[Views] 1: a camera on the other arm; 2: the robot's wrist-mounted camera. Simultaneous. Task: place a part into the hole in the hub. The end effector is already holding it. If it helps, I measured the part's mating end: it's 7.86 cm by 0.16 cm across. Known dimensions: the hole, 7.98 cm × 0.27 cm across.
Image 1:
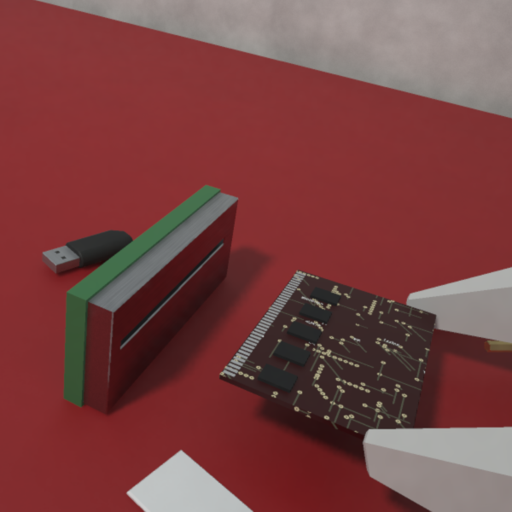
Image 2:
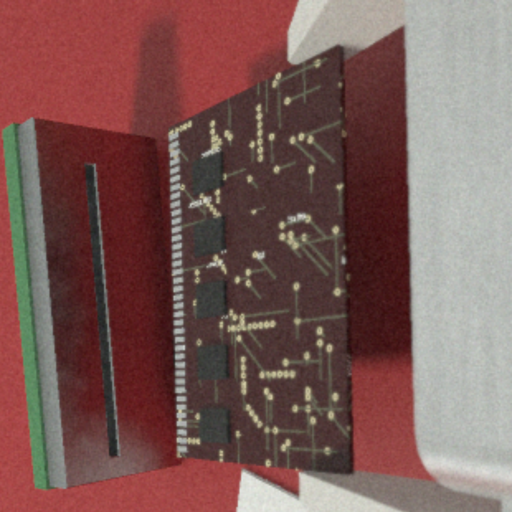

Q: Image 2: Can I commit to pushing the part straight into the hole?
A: Not yet. Roll the part 4° counterclockwise, as seen from its back end. Shift the part 1 mm down in the image and 1 mm towards the camera. Then guide it straight in.
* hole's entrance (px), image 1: [180, 284]
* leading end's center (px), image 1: [264, 315]
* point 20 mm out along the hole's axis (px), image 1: [231, 304]
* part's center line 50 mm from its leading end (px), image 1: [416, 371]
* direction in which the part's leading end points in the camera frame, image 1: [-0.88, -0.25, 0.41]
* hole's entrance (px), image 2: [102, 311]
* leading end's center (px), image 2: [175, 292]
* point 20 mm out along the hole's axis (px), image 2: [145, 304]
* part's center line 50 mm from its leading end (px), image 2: [337, 262]
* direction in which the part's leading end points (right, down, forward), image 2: [-0.64, 0.01, 0.77]
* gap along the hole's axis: 32 mm
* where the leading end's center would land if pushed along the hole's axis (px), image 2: [103, 306]
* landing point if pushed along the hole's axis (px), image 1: [182, 284]
